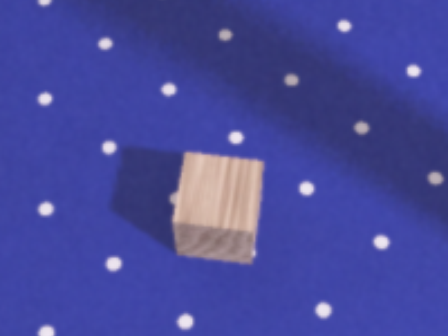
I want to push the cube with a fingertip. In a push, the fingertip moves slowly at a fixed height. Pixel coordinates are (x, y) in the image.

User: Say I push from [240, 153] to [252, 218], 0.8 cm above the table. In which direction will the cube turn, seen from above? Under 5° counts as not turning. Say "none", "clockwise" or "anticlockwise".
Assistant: clockwise
